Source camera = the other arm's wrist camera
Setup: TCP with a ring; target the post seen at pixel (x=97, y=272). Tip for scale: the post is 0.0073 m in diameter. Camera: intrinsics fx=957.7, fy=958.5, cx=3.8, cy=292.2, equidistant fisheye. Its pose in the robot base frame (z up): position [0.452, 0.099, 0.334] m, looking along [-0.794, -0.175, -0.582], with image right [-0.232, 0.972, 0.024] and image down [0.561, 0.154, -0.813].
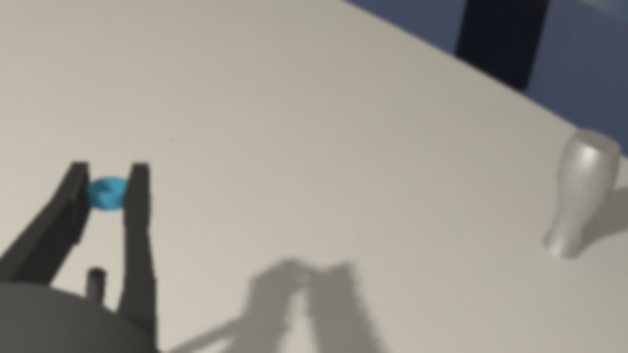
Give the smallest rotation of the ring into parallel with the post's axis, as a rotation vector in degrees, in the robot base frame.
[-8, -1, 0]
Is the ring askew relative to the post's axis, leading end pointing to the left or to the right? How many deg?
8° right
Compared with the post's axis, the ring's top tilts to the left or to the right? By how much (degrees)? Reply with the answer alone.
8° left
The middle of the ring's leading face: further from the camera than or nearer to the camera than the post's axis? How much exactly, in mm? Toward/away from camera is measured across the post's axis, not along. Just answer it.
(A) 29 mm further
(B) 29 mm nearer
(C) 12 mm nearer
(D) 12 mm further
D
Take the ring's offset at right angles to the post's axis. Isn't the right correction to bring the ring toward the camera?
Yes
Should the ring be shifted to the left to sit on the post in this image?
Yes
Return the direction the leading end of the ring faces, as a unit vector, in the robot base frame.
[-0.01, 0.14, -0.99]
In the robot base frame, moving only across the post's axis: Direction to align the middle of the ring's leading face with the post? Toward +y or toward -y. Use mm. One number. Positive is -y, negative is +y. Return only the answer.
1
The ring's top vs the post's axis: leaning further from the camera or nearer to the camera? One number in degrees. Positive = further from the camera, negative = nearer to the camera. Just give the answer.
0
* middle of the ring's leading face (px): (110, 200)
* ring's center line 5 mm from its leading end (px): (109, 188)
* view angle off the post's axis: 56°
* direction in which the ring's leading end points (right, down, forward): [0.12, 0.82, 0.56]
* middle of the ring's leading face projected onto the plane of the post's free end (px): (104, 255)
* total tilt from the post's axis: 8°
